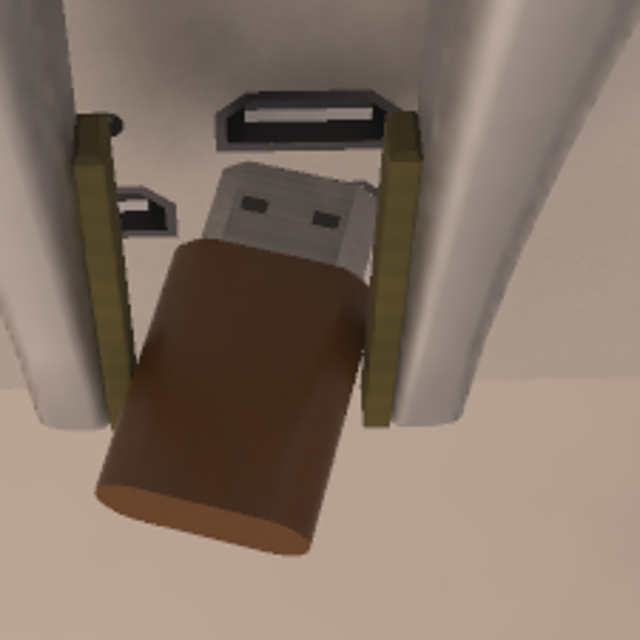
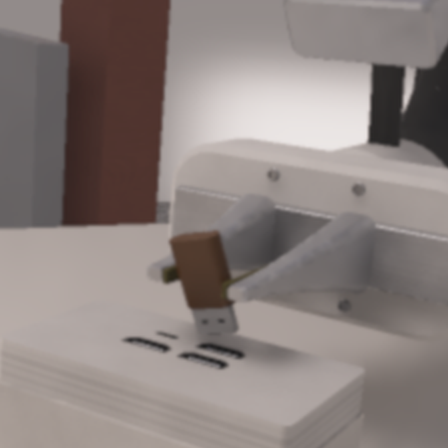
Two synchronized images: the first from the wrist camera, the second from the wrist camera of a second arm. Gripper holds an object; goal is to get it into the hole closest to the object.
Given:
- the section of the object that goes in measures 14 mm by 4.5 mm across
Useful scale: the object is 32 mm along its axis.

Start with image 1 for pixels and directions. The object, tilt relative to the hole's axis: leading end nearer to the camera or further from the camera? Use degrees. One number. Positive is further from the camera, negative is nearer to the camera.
-11

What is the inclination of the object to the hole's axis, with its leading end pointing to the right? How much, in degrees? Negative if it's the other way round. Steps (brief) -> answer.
Leading end at (302, 185)
30 mm back along its center line: (207, 501)
If it were straight, that would be at (315, 478)
The difference has a component of 111.3 px to the left
At about 13.12 px/mm, that's 111.3 / 13.12 = 8.5 mm
Its tail end leans asin(8.5 / 30) = 16° that way, so its leading end points to the right
Answer: 16

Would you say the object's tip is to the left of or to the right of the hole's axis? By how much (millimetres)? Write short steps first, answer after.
Leading end at (302, 185), hole at (308, 121)
Gap along the axis ≈ 6.7 mm
Pushed straight in, it lands at (300, 130)
Its miss has a component of 8.6 px to the left
Scale that way ≈ 11.32 px/mm
Offset = 8.6 / 11.32 = 0.8 mm
Answer: 0.8 mm left
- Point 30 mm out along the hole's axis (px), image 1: (321, 396)
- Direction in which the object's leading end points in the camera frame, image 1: [0.26, -0.88, 0.39]
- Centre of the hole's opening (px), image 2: (222, 350)
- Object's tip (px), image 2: (220, 330)
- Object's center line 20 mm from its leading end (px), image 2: (203, 271)
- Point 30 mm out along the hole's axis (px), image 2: (230, 258)
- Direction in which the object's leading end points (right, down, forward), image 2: [0.27, 0.92, 0.28]
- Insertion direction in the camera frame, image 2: [-0.07, 0.96, 0.28]
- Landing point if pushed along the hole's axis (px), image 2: (218, 350)
